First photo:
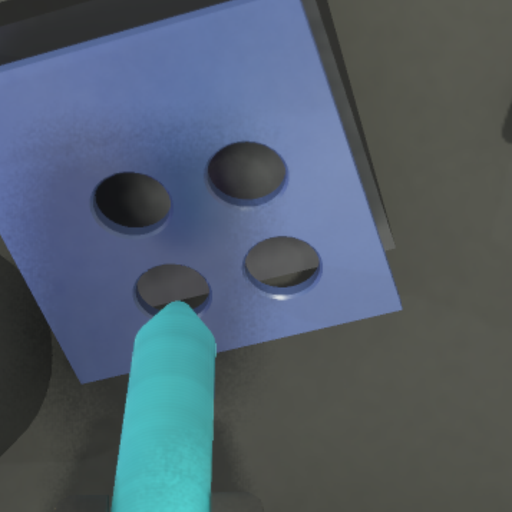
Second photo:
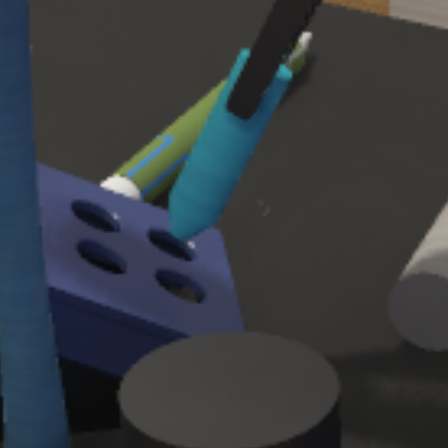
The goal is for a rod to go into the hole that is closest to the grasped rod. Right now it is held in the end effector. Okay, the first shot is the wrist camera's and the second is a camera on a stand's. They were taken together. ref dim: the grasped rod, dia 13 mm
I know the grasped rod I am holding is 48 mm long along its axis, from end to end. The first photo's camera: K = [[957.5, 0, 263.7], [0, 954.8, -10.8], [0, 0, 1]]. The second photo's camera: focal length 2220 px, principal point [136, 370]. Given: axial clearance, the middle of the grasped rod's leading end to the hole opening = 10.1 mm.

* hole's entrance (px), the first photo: [172, 294]
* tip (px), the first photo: [178, 311]
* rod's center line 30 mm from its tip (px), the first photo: [164, 466]
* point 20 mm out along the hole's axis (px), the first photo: [160, 383]
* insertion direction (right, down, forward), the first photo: [0.01, -0.42, 0.91]
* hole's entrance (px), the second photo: [180, 284]
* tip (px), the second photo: [179, 236]
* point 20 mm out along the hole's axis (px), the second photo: [217, 216]
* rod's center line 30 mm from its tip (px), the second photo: [233, 129]
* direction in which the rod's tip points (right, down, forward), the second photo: [-0.41, 0.80, 0.43]
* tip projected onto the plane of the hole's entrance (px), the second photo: [161, 270]
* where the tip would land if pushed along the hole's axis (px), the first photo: [183, 269]
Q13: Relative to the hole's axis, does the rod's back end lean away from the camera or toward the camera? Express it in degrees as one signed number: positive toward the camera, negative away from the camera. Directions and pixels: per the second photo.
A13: -1.5
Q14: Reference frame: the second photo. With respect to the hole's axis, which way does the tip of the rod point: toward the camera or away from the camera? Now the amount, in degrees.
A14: toward, 1.5 deg
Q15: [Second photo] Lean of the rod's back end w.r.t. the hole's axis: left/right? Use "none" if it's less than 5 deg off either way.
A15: none
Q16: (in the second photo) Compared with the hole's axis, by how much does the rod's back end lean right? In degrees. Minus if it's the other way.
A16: -0.8
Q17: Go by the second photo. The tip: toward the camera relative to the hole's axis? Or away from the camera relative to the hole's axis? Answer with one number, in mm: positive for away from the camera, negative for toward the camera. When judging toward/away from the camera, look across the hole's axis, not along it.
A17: 2.0
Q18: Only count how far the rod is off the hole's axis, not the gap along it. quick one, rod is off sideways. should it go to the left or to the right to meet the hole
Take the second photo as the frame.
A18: to the right
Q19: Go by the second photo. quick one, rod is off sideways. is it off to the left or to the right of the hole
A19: to the left
